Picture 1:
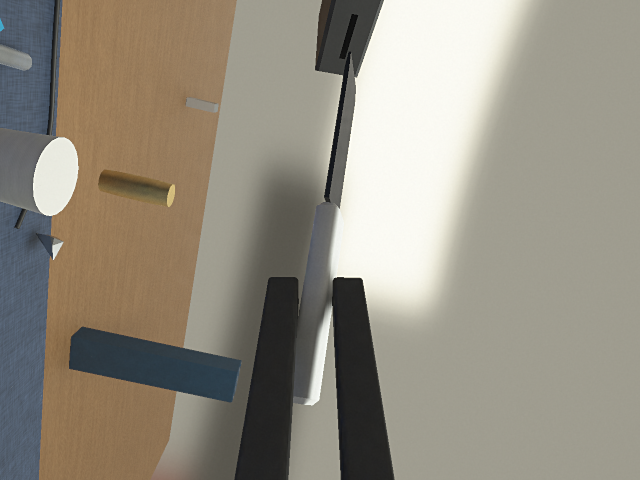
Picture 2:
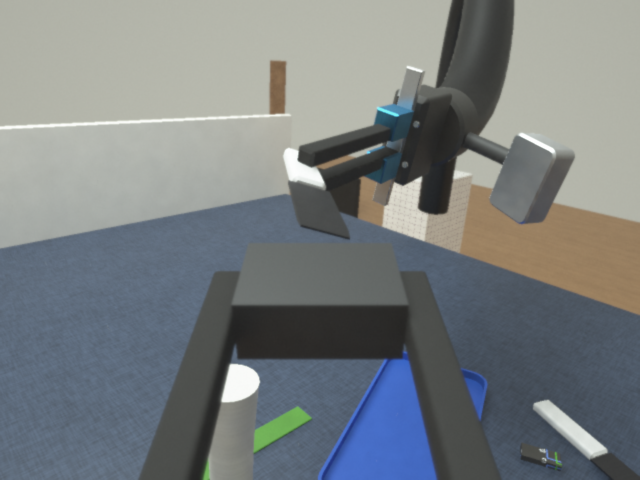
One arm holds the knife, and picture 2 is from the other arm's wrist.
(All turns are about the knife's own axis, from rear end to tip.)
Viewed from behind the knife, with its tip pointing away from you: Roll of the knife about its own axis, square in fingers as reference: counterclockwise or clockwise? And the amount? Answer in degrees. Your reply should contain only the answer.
Counterclockwise, 10°

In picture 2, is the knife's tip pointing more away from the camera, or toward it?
Toward

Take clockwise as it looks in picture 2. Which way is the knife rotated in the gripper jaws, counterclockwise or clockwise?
Clockwise
